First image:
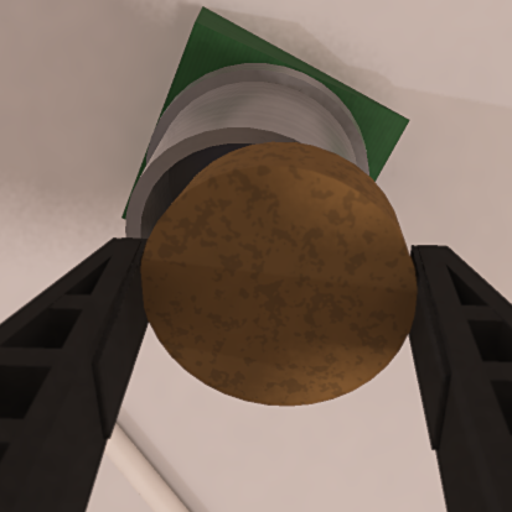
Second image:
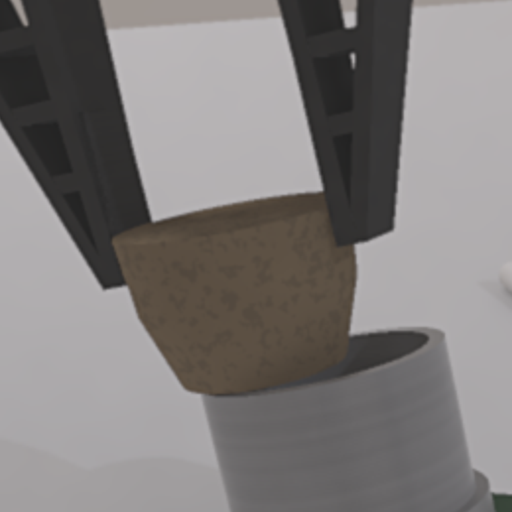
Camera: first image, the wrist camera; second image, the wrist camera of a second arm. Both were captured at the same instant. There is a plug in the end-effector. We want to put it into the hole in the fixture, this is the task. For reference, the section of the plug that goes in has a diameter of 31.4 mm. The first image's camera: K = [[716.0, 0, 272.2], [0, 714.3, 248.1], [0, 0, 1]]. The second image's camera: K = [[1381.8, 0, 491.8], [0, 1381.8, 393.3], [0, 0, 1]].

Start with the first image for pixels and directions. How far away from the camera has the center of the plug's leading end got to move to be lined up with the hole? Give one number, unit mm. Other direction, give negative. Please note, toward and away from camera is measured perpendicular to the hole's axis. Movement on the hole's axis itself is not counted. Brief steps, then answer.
The first image: leading end at (290, 219), hole at (243, 241)
The second image: leading end at (265, 368), hole at (322, 359)
Let g be the gap along the axis, d the offset away from the first image's camera, and s the offset to the right in the first image
s ≈ 6.4 mm
In the first image it looks -4.6 mm out along the axis: 0.48 g + 0.87 d - 0.05 s = -4.6
In the second image it looks 0.6 mm out along the axis: 0.98 g + 0.15 d + 0.1 s = 0.6
Solving: g = 0.8 mm, d = -5.3 mm
Answer: 5.3

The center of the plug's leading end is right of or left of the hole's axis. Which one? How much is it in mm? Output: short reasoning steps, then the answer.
Leading end at (290, 219), hole at (243, 241)
Gap along the axis ≈ 0.7 mm
Pushed straight in, it lands at (290, 217)
Its miss has a component of 42.9 px right
Scale that way ≈ 6.66 px/mm
Offset = 42.9 / 6.66 = 6.4 mm
Answer: Right, 6.4 mm

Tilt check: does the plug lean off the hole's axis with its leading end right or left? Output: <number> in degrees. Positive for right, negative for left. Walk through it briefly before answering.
Leading end at (290, 219)
20 mm back along its center line: (277, 287)
If it were straight, that would be at (284, 291)
The difference has a component of 6.8 px left
At about 8.13 px/mm, that's 6.8 / 8.13 = 0.8 mm
Its back end leans asin(0.8 / 20) = 2° that way, so its leading end points right
Answer: 2

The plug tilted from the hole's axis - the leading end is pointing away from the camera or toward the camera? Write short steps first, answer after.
If it were straight, the plug would be seen about 27° from end-on
It's seen about 25° from end-on
Its back end leans 27 - 25 = 2° toward the camera, so its leading end points away from the camera
Answer: Away
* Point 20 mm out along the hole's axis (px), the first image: (228, 315)
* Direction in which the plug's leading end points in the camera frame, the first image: [0.10, -0.45, 0.89]
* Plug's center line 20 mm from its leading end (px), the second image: (235, 232)
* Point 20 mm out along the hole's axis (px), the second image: (291, 224)
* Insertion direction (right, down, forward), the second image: [0.19, 0.95, 0.23]
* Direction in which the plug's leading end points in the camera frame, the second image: [0.17, 0.95, 0.27]
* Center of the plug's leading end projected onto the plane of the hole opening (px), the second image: (266, 373)

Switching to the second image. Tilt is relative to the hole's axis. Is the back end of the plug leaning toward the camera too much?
Yes

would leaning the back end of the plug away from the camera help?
yes
